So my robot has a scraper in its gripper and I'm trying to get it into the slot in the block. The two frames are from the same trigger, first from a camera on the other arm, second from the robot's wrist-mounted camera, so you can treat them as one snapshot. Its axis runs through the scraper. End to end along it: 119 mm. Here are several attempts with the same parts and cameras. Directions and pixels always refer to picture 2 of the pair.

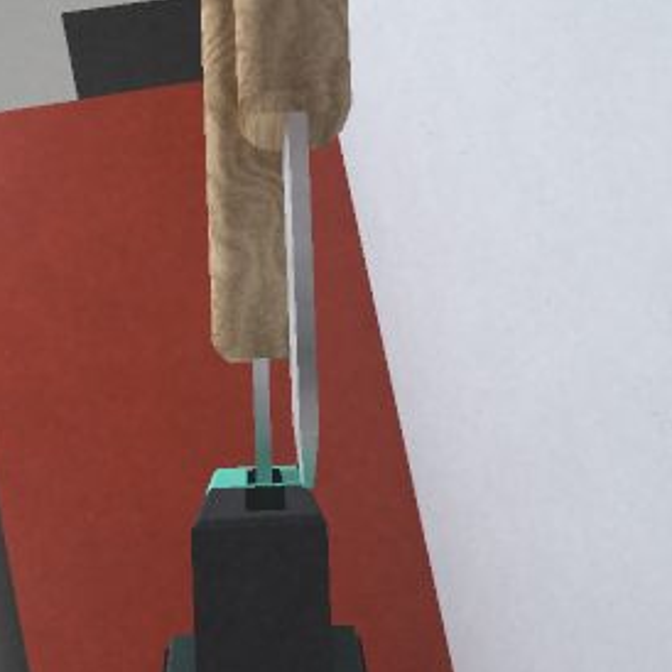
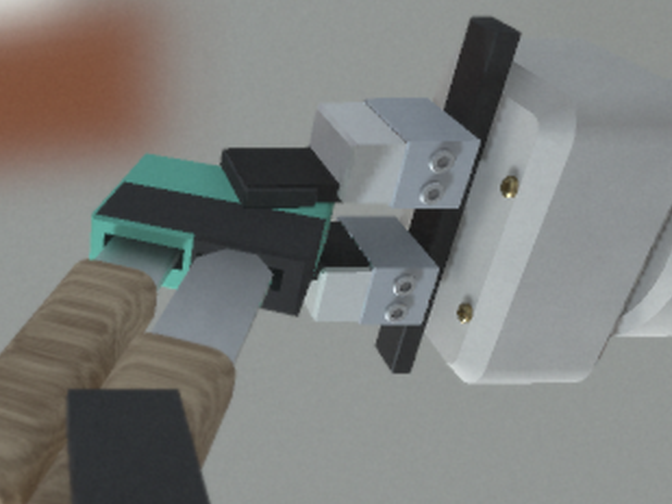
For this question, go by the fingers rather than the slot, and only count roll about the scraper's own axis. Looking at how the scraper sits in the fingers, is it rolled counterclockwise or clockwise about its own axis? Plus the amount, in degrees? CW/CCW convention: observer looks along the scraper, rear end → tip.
0 deg

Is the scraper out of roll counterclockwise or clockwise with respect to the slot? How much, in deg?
0 deg

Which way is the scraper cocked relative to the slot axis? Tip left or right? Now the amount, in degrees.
0 deg

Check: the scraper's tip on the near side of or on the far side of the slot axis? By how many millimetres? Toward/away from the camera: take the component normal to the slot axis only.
near side, 5.4 mm
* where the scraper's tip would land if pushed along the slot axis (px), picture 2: (243, 251)
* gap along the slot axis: 1.6 mm

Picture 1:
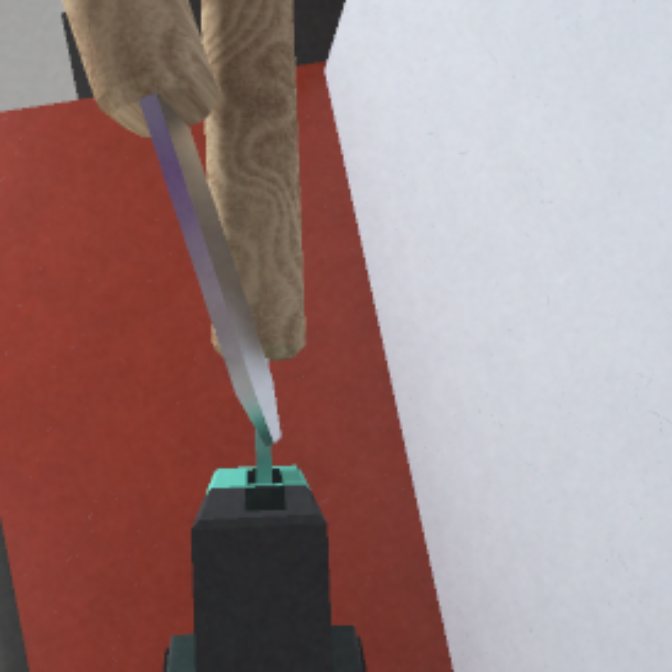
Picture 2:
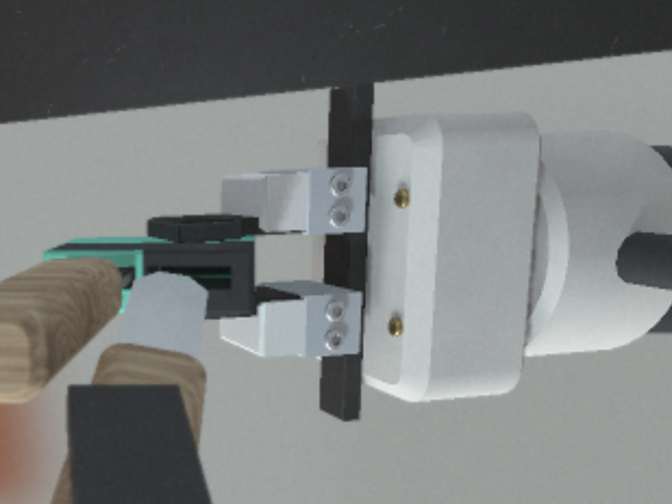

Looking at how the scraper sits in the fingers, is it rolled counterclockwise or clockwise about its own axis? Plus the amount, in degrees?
clockwise, 2 deg

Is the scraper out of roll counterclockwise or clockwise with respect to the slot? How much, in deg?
clockwise, 10 deg

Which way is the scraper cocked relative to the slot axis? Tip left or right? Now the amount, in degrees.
left, 1 deg

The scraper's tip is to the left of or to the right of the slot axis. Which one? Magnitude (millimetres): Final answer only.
left, 3.0 mm

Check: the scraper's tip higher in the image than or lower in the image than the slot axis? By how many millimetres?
higher, 1.2 mm
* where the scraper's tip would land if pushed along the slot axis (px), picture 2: (176, 272)
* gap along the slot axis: 7.1 mm

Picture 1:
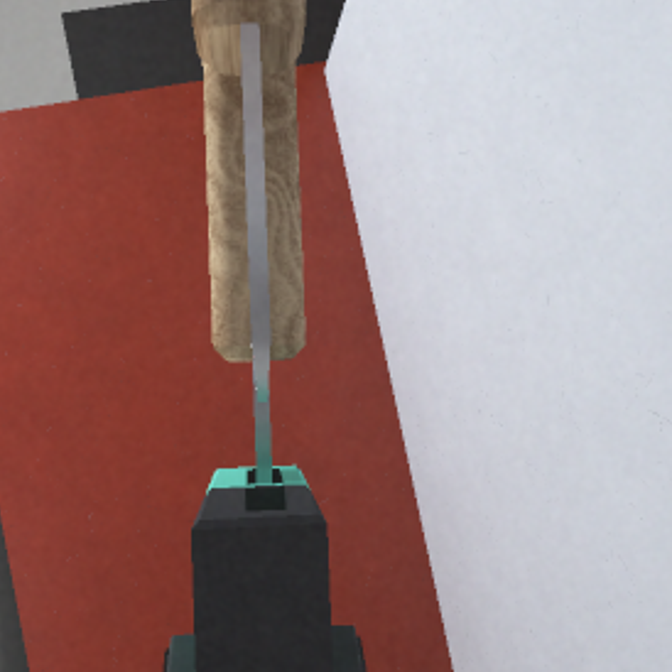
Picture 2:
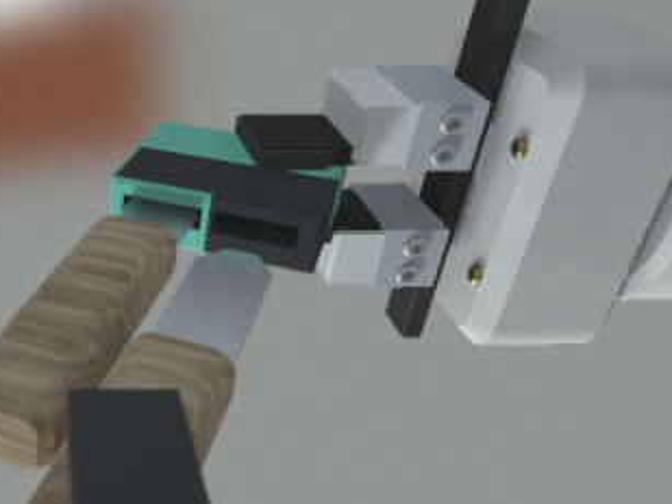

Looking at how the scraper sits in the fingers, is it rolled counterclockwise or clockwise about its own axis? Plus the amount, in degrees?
0 deg

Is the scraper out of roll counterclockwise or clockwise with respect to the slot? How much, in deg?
0 deg

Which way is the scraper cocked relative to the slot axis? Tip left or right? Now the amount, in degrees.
0 deg

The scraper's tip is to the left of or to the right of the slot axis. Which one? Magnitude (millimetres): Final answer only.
0.0 mm

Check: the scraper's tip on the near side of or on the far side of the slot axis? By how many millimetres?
0.0 mm
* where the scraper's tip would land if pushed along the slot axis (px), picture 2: (254, 230)
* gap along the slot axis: 12.7 mm

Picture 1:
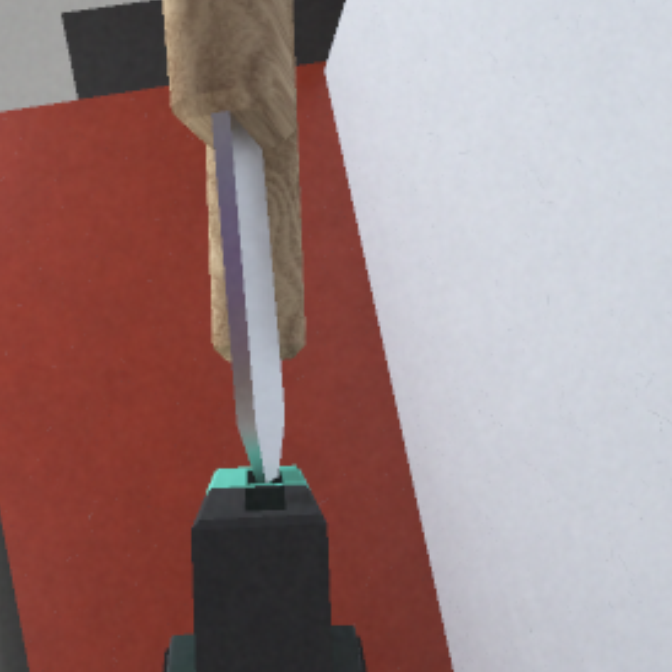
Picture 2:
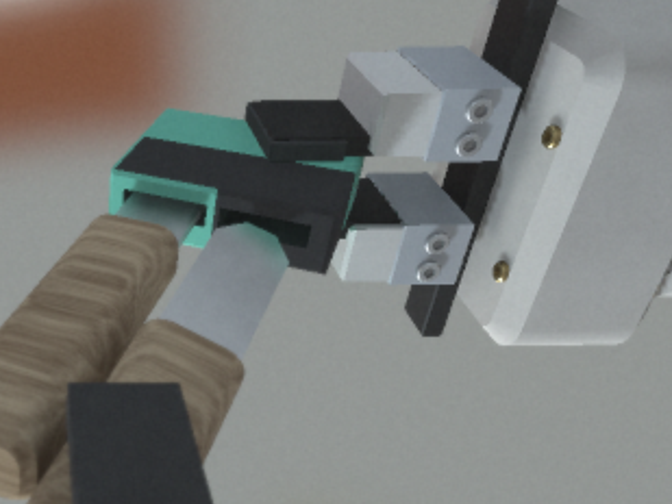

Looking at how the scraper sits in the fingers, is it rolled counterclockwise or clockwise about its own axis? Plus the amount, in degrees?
clockwise, 15 deg

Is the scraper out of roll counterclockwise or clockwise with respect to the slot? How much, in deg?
clockwise, 15 deg

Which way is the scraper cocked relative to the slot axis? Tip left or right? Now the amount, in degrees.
right, 1 deg

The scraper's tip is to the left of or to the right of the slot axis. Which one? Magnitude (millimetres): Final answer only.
left, 0.1 mm

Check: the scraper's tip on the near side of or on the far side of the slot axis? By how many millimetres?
near side, 0.3 mm
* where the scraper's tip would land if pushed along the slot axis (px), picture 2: (262, 226)
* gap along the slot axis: 2.3 mm
